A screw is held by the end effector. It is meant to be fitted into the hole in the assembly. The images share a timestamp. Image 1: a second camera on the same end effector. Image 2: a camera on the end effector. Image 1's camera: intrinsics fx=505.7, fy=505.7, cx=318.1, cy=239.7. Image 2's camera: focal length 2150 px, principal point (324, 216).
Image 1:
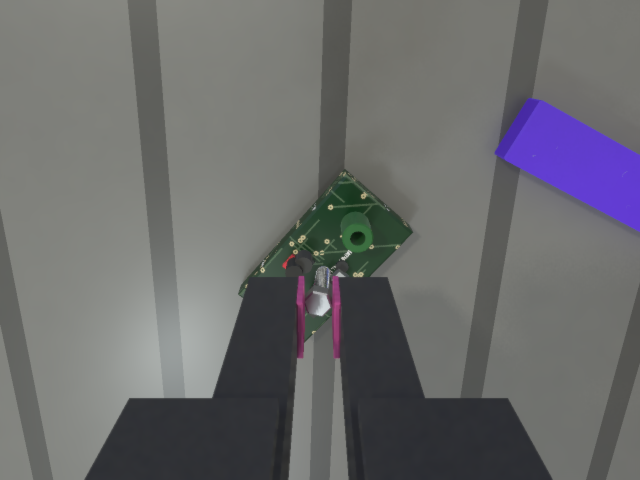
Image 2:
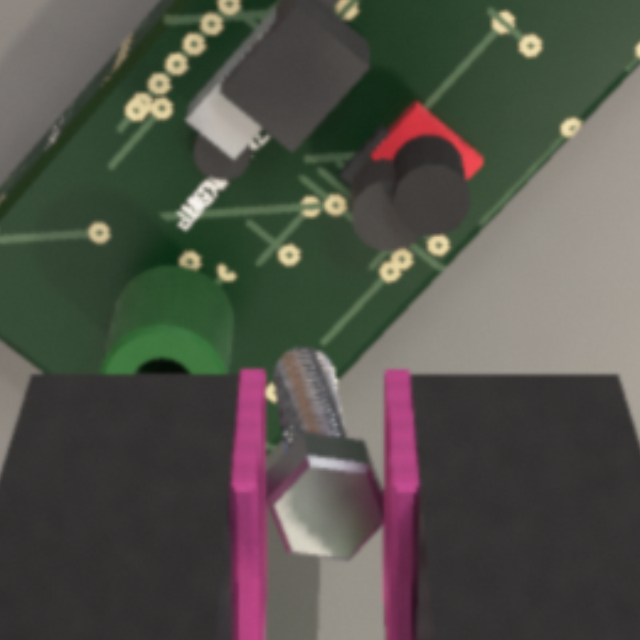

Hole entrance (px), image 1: (357, 238)
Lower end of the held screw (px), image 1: (323, 272)
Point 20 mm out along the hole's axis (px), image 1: (363, 265)
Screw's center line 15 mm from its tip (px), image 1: (319, 297)
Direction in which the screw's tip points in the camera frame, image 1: [0.09, -0.34, 0.94]
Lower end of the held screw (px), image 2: (302, 374)
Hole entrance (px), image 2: (162, 386)
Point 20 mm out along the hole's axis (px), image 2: (139, 521)
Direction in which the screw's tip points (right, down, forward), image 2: [-0.09, -0.34, 0.94]
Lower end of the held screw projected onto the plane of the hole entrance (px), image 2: (304, 308)
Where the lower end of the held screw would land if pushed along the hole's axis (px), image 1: (323, 257)
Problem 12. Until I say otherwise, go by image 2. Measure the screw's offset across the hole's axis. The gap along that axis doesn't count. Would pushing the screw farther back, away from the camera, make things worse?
No
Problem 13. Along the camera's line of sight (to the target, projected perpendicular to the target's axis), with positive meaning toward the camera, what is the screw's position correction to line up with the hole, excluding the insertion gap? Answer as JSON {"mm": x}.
{"mm": -7.0}
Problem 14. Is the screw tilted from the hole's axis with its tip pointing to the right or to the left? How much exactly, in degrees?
Left, 5 deg
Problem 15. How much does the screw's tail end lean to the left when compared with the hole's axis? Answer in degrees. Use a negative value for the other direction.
-5
